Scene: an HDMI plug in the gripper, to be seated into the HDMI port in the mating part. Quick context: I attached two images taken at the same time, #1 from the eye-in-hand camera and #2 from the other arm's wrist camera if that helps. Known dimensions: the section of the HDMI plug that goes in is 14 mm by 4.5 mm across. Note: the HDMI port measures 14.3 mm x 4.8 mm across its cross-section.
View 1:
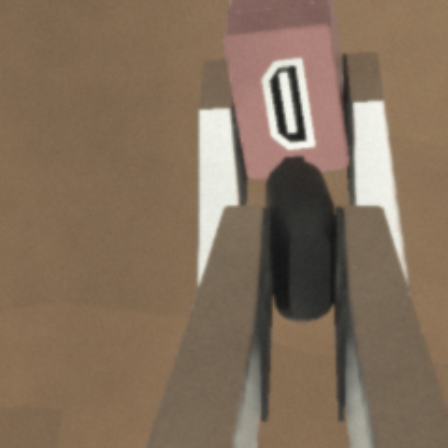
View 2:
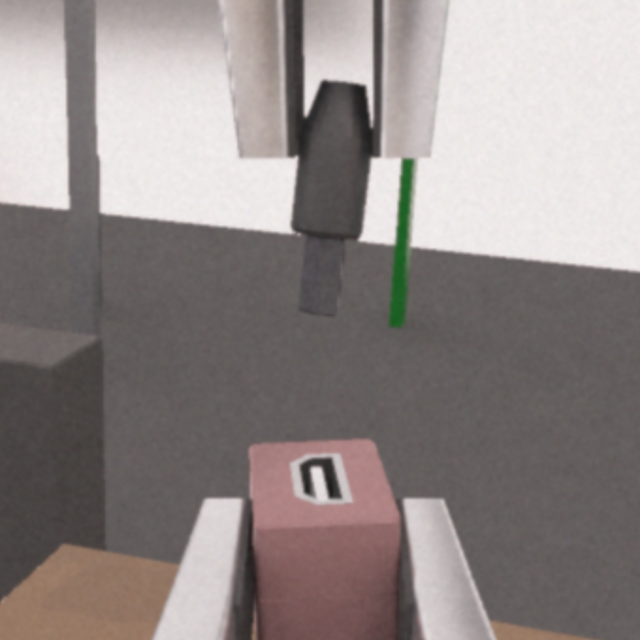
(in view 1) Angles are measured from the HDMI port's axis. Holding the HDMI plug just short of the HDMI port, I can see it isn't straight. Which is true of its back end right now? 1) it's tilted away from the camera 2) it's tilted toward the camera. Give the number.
2

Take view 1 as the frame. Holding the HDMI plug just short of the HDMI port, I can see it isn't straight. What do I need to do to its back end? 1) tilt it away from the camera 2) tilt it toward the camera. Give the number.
1

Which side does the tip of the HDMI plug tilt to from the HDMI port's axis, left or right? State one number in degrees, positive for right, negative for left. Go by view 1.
-7

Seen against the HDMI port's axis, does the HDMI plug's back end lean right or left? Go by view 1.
Right

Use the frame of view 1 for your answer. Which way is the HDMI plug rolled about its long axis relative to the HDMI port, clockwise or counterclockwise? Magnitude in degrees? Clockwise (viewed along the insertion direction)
Clockwise, 8°

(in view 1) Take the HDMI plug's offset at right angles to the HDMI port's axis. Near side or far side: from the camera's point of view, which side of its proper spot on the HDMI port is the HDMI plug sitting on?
Far side

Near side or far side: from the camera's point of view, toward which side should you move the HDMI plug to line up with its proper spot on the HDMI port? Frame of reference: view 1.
Near side

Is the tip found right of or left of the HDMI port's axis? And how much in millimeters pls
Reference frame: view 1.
Right, 0.6 mm
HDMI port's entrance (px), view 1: [287, 105]
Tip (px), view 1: [288, 199]
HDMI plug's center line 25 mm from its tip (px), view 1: [308, 272]
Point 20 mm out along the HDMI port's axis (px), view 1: [285, 163]
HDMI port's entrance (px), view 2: [319, 478]
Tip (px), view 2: [319, 308]
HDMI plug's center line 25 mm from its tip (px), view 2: [343, 95]
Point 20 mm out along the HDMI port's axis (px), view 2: [317, 330]
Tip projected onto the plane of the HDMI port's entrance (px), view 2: [321, 490]
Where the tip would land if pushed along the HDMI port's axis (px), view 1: [290, 126]
